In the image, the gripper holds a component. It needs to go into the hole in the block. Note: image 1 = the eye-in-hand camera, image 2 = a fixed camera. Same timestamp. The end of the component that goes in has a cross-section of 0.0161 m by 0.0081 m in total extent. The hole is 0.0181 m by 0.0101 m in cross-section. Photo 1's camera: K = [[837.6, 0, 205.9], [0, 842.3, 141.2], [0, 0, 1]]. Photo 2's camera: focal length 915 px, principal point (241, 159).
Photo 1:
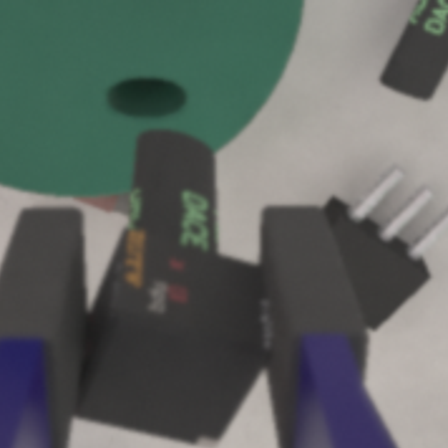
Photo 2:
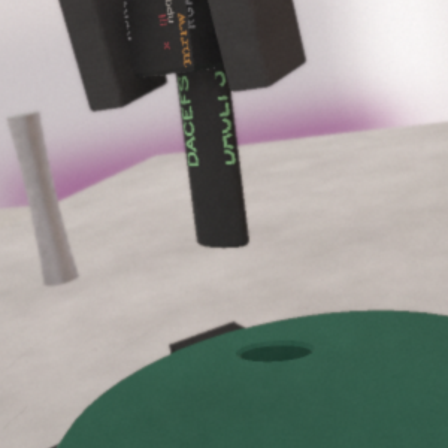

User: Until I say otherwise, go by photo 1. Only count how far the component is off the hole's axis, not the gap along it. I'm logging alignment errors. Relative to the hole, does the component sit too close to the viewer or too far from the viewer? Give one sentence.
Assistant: It sits too close to the viewer.

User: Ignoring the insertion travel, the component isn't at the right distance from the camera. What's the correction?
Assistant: Move it farther from the camera.

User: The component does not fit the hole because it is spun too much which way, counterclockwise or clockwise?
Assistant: clockwise

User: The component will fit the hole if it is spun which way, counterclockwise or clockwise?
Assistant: counterclockwise

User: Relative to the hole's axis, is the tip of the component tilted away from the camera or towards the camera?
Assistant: towards

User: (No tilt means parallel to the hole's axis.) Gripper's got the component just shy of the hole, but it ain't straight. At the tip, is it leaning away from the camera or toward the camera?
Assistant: Toward

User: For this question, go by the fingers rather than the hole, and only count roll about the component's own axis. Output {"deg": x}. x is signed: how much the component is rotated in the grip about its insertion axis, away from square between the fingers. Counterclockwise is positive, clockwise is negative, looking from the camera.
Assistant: {"deg": -19.5}

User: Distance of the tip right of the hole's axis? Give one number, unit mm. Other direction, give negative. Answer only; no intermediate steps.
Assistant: 6

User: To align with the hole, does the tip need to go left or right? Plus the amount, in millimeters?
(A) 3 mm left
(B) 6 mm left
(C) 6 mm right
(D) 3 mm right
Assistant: B

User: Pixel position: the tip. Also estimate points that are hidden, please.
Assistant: (176, 147)

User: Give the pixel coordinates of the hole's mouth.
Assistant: (146, 99)

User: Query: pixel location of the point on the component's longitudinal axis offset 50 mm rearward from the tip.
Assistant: (170, 344)

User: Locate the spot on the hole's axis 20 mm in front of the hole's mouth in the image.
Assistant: (144, 142)

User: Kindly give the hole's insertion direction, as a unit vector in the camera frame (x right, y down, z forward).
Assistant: [-0.04, -0.47, 0.88]

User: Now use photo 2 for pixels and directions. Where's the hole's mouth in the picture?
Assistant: (274, 350)

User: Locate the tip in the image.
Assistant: (223, 244)

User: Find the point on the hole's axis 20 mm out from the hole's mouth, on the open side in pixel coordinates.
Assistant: (259, 269)

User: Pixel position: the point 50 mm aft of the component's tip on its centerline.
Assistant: (195, 25)

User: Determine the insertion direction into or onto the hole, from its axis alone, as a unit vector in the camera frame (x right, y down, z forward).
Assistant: [0.19, 0.97, 0.17]

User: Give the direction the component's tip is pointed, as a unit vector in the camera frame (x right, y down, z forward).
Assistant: [0.12, 0.99, 0.09]

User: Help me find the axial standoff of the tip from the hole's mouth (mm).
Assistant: 27 mm

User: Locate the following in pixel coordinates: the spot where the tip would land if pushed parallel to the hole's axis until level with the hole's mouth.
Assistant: (245, 355)

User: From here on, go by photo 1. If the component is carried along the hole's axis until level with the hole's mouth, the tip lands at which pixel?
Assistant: (175, 88)

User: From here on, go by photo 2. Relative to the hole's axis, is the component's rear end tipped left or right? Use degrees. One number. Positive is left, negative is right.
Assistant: -4.2

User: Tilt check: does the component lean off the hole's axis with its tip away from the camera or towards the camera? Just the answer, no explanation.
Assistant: towards

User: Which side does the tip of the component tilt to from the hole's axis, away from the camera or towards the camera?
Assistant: towards

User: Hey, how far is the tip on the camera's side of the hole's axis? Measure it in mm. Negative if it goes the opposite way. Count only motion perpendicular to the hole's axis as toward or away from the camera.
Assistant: -1

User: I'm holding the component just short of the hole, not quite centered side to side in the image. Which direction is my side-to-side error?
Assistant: Leftward.

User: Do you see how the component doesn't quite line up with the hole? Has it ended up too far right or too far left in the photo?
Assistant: It's ended up too far left.
